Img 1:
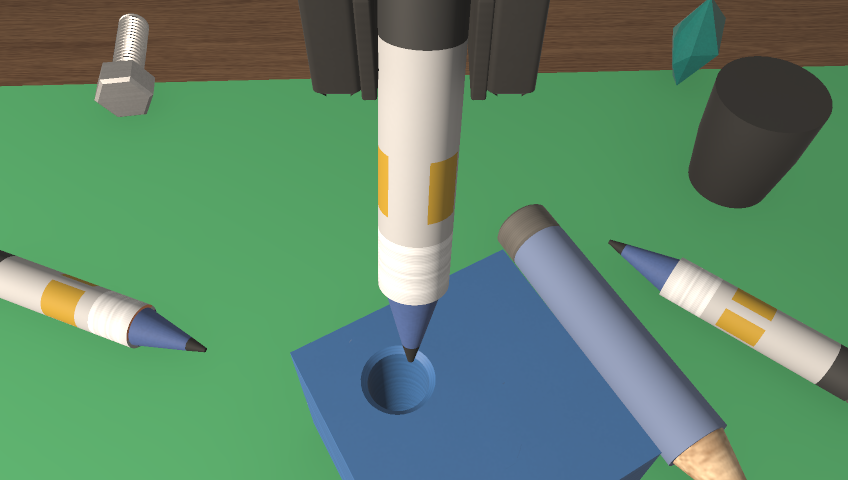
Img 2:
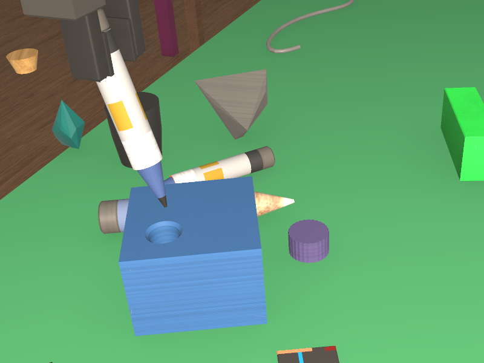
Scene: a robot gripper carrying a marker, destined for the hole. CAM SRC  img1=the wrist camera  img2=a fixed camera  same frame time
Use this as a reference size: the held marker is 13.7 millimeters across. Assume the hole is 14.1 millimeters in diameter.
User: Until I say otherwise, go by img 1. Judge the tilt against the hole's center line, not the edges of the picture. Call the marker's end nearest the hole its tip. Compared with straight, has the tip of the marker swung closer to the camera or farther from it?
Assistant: closer
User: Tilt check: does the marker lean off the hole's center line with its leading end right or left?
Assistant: Left
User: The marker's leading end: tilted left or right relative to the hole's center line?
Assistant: Left
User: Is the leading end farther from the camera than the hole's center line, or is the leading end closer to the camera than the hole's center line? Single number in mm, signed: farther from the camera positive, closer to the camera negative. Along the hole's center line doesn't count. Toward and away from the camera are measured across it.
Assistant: -1.4
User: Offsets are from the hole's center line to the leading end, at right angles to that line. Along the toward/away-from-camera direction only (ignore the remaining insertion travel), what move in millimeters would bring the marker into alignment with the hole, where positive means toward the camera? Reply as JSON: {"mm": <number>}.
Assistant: {"mm": -1.4}
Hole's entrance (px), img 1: (398, 379)
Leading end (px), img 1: (410, 360)
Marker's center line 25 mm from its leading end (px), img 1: (414, 268)
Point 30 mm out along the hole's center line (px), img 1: (393, 312)
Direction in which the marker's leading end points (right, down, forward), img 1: [-0.04, 0.80, 0.60]
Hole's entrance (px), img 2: (163, 232)
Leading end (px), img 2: (165, 206)
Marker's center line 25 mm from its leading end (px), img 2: (144, 156)
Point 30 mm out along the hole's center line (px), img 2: (153, 175)
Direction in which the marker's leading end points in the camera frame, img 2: [0.32, 0.88, 0.36]
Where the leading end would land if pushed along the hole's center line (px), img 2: (169, 228)
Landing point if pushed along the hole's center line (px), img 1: (411, 384)
